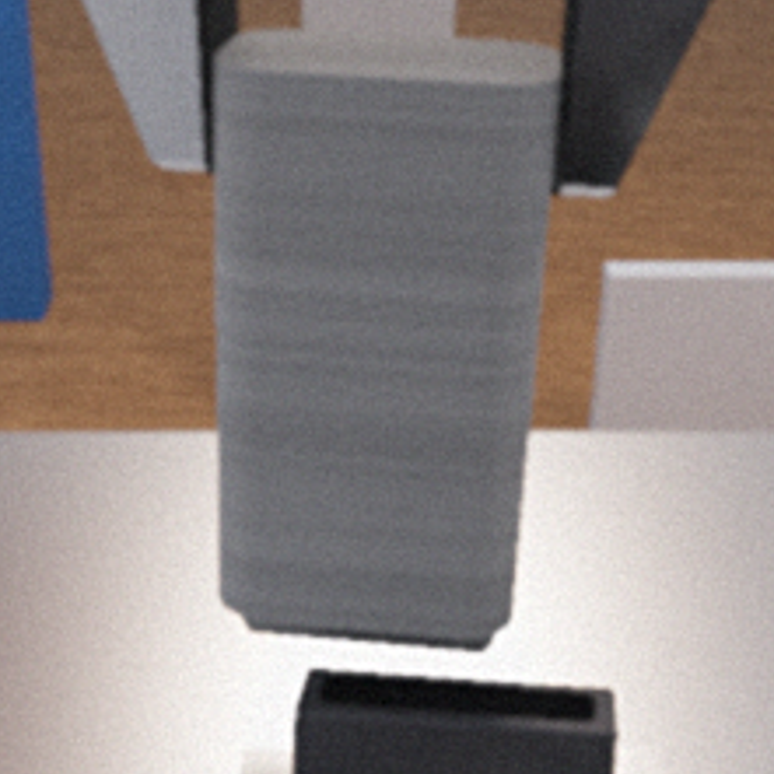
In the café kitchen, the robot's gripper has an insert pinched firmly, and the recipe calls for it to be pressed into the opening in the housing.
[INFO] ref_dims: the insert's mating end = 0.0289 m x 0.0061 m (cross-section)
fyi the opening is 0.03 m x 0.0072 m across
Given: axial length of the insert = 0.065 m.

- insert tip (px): (368, 631)
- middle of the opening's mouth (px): (456, 697)
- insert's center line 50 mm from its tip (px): (385, 205)
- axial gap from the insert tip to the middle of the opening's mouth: 3.1 mm
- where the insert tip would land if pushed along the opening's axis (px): (367, 655)
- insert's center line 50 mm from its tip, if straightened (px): (379, 190)

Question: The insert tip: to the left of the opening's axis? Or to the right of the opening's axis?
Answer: left

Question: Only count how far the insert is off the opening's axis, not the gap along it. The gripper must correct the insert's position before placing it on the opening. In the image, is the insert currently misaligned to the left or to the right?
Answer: To the left

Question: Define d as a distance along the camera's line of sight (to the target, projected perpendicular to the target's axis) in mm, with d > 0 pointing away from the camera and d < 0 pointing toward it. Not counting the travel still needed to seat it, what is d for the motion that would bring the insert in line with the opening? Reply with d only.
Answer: -9.4

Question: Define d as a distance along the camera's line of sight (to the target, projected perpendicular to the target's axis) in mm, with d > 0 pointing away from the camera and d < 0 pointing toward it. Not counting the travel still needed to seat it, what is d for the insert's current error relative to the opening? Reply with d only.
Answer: 9.4

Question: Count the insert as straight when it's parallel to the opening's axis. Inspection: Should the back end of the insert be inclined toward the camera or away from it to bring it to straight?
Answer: The back end should be inclined 8° away from the camera.

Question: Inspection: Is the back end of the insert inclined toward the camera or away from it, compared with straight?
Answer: The back end is inclined 8° toward the camera.
